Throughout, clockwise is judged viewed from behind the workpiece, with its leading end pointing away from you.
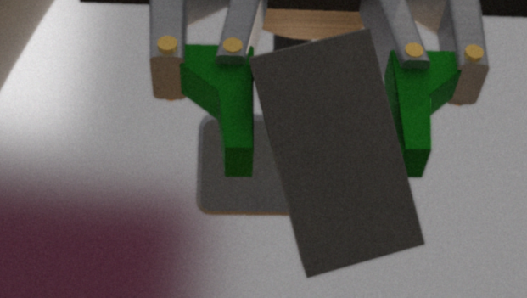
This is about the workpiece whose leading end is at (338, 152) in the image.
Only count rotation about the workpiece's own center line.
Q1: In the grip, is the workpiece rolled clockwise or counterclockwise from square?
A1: clockwise
